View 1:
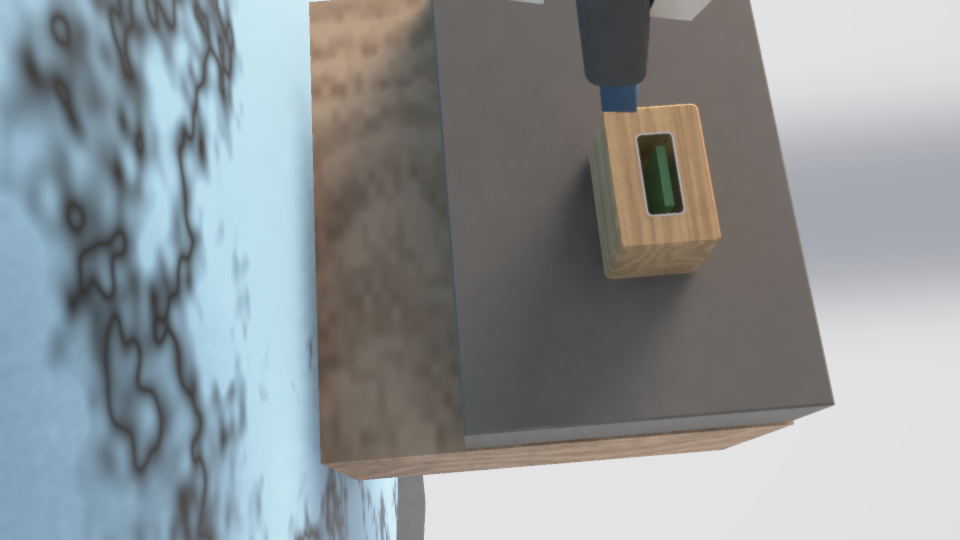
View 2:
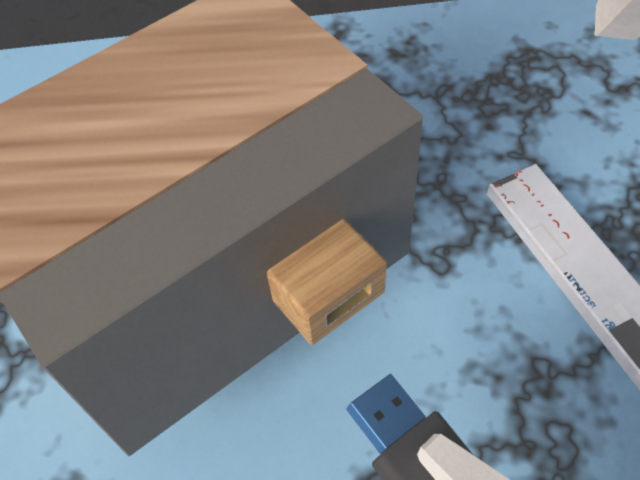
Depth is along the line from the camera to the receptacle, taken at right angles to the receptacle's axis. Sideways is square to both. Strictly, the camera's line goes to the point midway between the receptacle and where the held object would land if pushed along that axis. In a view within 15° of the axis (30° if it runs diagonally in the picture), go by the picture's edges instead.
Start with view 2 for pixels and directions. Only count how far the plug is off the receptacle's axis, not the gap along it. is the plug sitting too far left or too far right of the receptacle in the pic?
too far left

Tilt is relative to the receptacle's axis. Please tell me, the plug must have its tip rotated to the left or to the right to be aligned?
To the left.

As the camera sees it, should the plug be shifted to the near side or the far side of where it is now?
the near side

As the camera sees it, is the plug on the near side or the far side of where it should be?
the far side

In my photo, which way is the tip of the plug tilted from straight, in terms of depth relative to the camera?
Toward the camera

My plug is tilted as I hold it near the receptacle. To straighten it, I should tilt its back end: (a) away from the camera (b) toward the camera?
b
